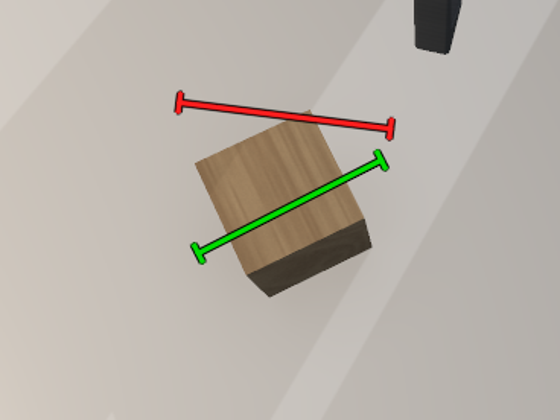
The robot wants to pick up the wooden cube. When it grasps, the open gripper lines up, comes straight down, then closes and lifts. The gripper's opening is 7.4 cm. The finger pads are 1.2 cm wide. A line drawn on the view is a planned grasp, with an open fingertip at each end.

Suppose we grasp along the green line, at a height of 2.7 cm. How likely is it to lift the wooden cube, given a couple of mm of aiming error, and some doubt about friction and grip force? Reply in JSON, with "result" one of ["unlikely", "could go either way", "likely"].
{"result": "likely"}
